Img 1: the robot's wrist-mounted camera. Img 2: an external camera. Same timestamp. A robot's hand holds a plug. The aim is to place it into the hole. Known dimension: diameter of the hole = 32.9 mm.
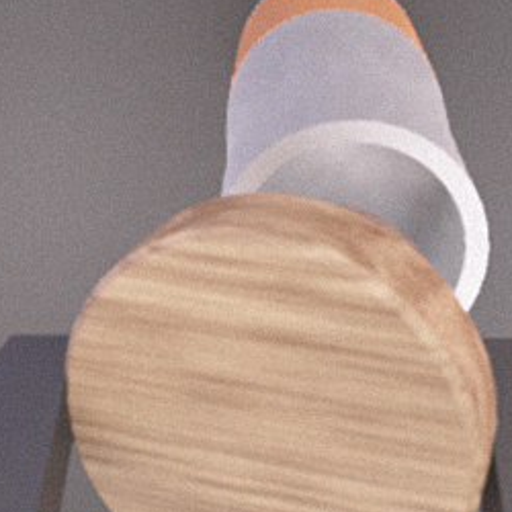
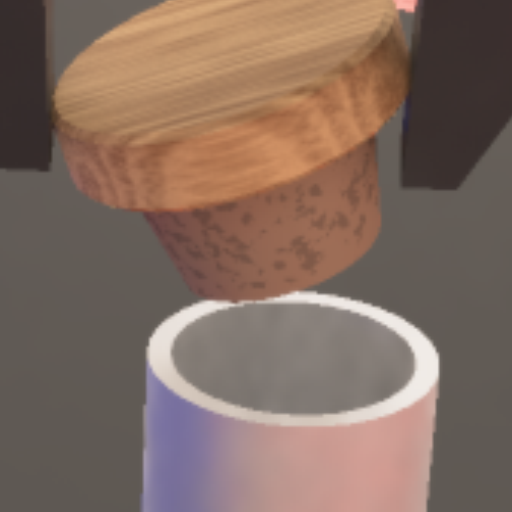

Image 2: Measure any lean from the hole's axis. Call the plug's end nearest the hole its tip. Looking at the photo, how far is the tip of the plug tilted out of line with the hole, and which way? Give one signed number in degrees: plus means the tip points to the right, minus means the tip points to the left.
19.1°
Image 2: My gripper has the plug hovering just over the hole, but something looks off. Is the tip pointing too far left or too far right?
Too far right.
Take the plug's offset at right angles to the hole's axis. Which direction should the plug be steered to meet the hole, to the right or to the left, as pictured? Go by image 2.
It should be steered to the right.
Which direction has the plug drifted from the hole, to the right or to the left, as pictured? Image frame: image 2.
It has drifted to the left.
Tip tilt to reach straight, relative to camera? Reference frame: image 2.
1.9° toward the camera.
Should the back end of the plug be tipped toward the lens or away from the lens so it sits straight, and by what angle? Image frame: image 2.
Away from the lens, 1.9°
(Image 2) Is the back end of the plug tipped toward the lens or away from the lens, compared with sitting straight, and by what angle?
Toward the lens, 1.9°
